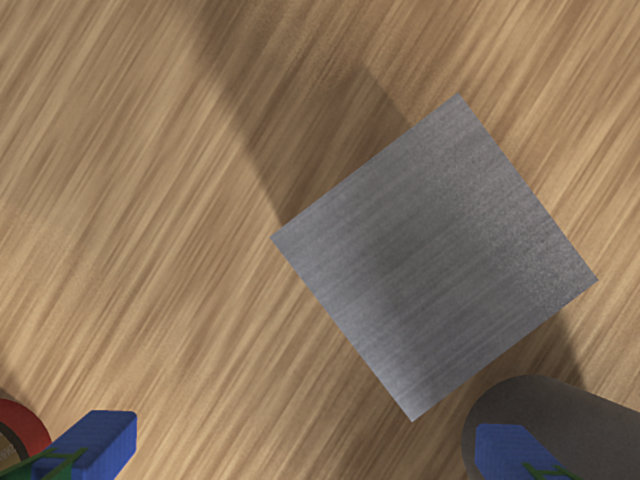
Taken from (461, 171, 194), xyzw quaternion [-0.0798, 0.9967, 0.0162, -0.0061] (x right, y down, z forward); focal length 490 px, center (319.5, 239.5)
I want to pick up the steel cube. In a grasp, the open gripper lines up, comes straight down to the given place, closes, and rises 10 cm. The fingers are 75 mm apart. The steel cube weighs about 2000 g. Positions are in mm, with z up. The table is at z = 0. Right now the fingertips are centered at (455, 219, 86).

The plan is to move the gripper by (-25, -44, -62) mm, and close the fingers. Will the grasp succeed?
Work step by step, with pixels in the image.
Open fingertips: (293, 243) and (509, 251)
Their height above the table: 24 mm
Way in: a finger hits the steel cube at (282, 232).
Answer: No

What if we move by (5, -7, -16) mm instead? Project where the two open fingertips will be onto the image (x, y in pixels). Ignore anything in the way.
(146, 376) and (440, 386)

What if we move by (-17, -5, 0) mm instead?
(216, 422) and (553, 434)

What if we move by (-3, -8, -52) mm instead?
(206, 341) and (435, 350)

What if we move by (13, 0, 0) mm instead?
(78, 423) and (416, 435)
